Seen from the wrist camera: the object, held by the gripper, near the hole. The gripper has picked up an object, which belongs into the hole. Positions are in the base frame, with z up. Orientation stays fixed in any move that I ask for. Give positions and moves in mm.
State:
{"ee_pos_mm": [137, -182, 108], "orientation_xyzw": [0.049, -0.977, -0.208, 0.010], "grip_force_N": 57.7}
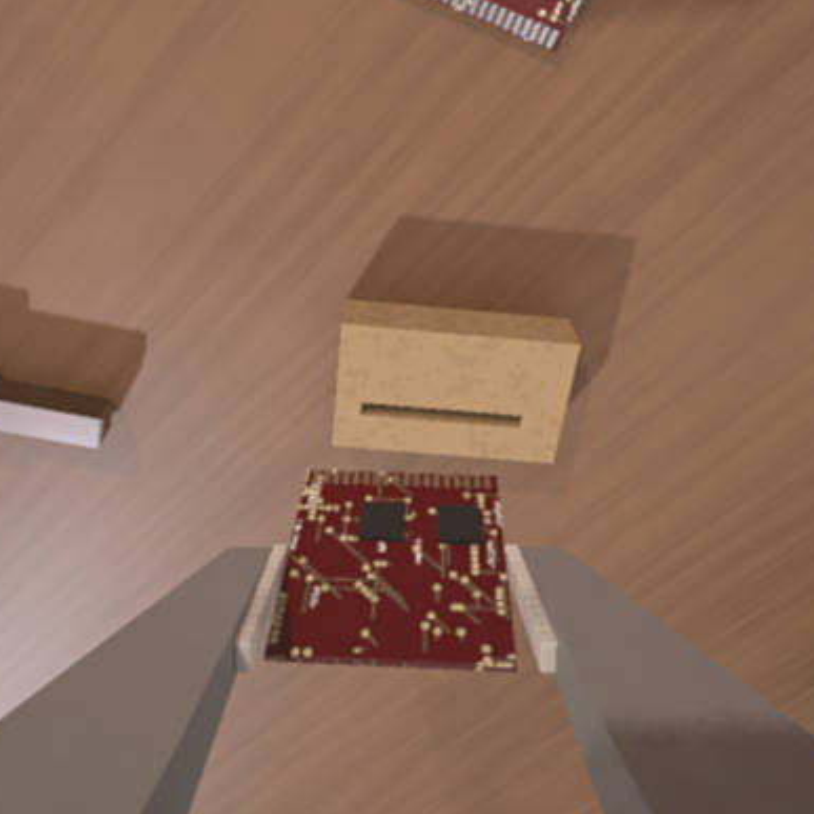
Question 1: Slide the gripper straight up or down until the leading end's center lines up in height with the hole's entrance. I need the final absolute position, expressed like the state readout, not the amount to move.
[137, -182, 75]
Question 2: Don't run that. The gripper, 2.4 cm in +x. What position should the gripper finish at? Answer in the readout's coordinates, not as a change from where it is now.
[161, -182, 108]
